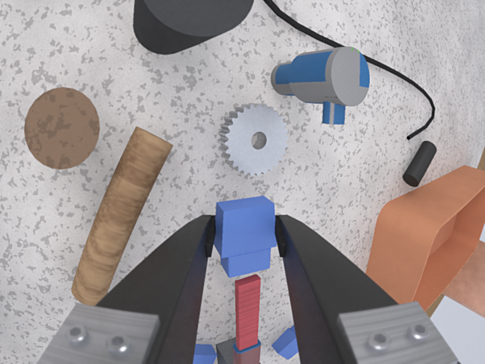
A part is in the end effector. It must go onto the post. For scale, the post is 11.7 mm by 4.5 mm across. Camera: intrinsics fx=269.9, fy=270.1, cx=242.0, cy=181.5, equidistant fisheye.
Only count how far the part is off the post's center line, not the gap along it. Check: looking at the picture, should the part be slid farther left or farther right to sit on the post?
Farther right
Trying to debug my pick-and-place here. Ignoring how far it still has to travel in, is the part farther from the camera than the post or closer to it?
Farther
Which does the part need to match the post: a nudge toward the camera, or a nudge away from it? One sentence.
It needs a nudge toward the camera.
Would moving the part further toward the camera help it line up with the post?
Yes
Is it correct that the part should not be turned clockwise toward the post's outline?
Yes
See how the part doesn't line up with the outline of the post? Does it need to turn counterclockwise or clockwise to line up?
counterclockwise
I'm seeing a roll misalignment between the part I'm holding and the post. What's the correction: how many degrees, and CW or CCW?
6° CCW
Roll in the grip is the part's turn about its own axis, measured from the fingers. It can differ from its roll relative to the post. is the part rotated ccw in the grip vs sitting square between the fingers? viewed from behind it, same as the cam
yes
